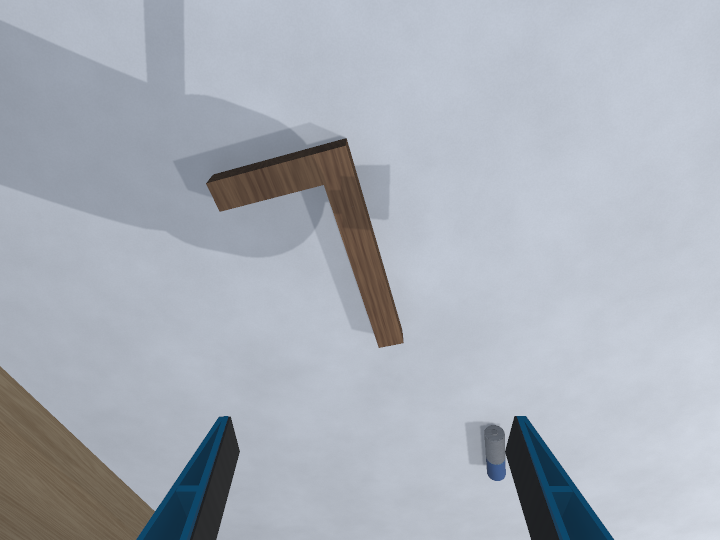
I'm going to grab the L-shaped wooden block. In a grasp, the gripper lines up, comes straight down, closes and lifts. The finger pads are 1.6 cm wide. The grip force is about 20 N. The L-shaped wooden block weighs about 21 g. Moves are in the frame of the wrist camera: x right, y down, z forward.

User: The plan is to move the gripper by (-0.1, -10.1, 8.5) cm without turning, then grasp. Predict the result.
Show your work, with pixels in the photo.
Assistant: Open fingertips: (283, 160) and (448, 158)
Their height above the table: 0.7 cm
Way in: a finger hits the L-shaped wooden block at (280, 162).
Answer: A finger hits the L-shaped wooden block on the way in.

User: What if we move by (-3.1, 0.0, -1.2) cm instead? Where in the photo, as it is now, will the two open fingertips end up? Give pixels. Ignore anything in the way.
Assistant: (105, 450) and (405, 451)

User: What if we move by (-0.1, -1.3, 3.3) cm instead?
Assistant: (258, 366) and (475, 365)

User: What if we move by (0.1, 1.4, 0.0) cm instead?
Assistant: (237, 483) and (511, 483)

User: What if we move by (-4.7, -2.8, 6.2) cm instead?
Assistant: (167, 314) and (351, 314)

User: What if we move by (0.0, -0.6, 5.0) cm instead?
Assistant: (270, 373) and (467, 372)

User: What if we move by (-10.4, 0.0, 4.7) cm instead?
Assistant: (5, 390) and (204, 390)

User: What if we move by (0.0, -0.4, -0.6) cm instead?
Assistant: (229, 427) and (516, 426)
